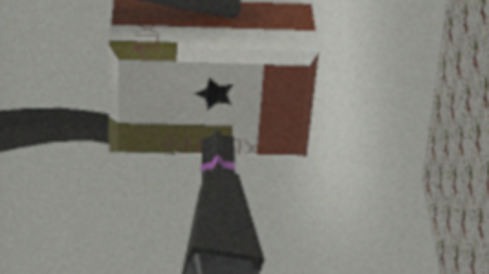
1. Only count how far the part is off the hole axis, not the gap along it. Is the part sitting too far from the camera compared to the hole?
No
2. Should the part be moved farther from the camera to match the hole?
Yes
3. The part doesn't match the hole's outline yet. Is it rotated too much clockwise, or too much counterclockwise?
It's rotated too much clockwise.
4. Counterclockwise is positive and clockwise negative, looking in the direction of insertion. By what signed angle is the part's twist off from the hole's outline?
-11.0°
